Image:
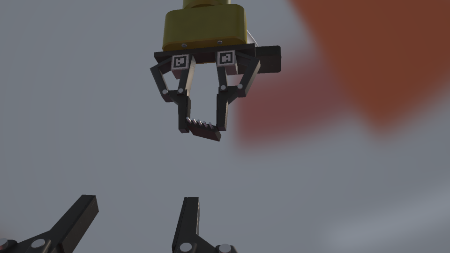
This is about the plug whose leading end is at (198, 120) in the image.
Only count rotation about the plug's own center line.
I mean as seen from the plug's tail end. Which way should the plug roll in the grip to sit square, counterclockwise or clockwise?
Clockwise

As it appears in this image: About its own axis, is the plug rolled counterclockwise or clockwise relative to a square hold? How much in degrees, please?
Clockwise, 17.3°
